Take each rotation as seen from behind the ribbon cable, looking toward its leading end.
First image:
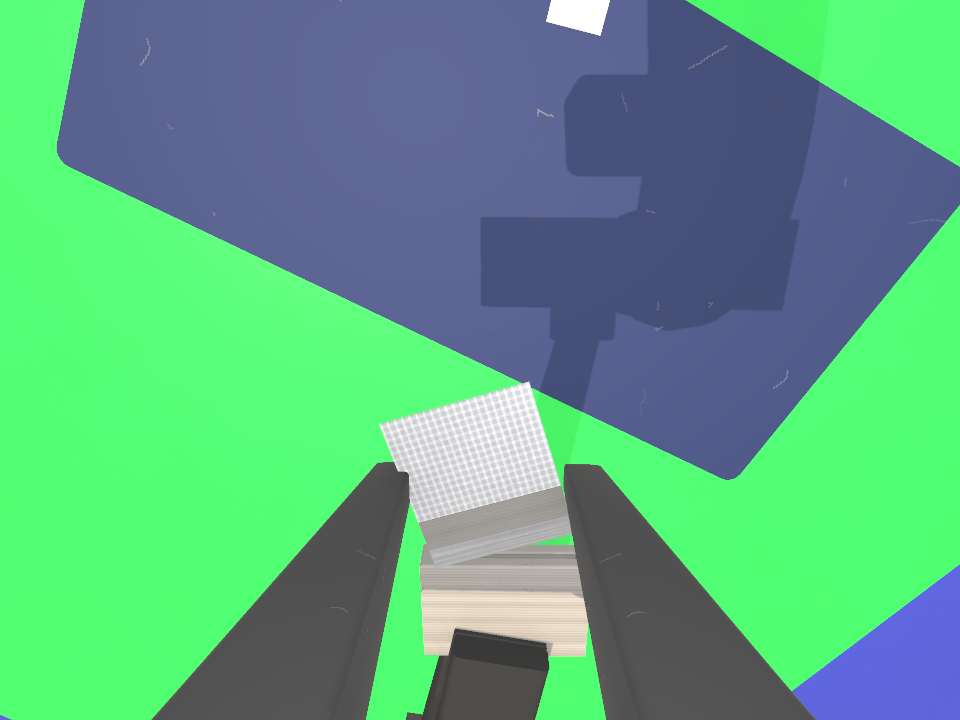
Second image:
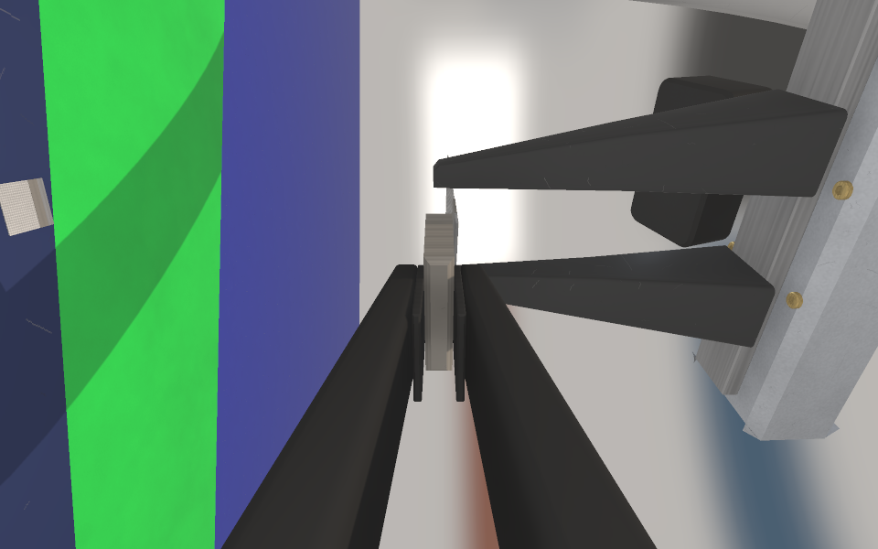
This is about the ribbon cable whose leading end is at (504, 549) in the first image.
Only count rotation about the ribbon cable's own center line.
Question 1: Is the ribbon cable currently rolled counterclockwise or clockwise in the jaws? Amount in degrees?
clockwise, 1°
